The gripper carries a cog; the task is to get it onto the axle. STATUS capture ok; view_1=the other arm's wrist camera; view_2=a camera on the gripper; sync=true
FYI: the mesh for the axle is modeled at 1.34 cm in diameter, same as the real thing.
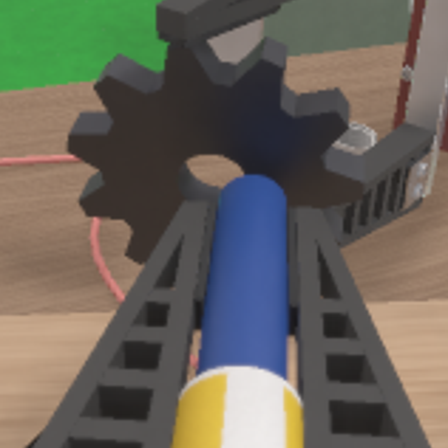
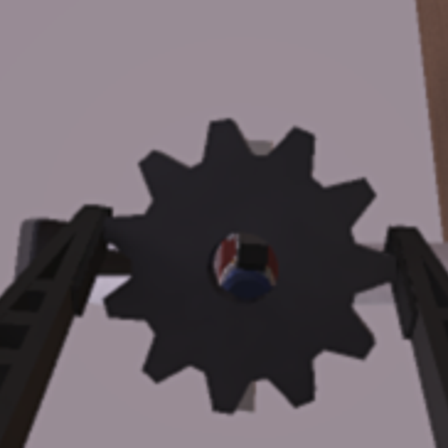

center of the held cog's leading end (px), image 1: [212, 183]
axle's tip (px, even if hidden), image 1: [252, 199]
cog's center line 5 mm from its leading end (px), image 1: [216, 169]
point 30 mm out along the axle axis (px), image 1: [256, 132]
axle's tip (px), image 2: [247, 301]
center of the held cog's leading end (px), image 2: [247, 264]
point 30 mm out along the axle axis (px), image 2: [247, 316]
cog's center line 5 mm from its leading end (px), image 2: [244, 267]
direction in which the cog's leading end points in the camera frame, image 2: [0.13, -0.07, 0.99]
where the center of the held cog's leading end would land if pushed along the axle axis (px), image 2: [247, 263]
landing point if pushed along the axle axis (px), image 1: [210, 195]

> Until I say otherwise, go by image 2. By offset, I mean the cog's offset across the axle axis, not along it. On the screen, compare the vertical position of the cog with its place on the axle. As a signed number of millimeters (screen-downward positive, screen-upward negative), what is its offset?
-8 mm

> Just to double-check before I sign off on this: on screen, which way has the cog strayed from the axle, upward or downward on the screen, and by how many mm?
Upward, 8 mm

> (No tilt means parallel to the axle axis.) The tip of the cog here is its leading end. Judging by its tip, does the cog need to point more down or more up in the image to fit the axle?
down

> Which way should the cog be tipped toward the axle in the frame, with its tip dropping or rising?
dropping

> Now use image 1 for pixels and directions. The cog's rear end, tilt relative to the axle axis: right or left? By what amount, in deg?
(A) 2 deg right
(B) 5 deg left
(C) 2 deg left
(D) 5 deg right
D

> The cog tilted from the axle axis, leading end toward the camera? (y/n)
no

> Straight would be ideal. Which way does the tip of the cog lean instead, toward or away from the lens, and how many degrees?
Away from the lens, 7°
